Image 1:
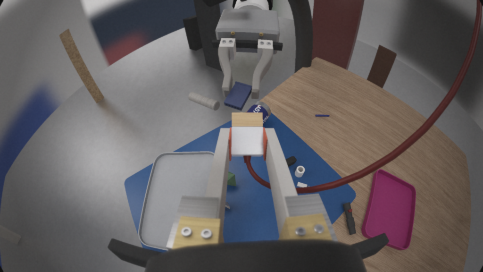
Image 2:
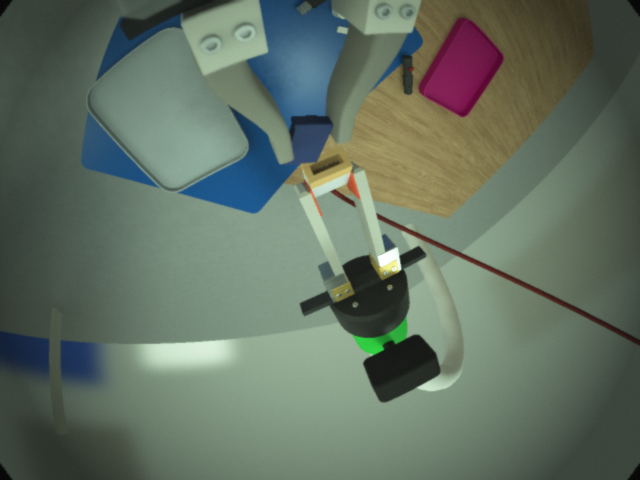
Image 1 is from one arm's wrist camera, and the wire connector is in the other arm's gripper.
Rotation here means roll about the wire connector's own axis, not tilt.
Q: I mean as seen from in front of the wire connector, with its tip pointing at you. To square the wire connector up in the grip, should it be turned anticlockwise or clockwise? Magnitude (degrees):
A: 3° clockwise
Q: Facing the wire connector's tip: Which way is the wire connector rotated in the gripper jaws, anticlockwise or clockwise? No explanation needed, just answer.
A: anticlockwise
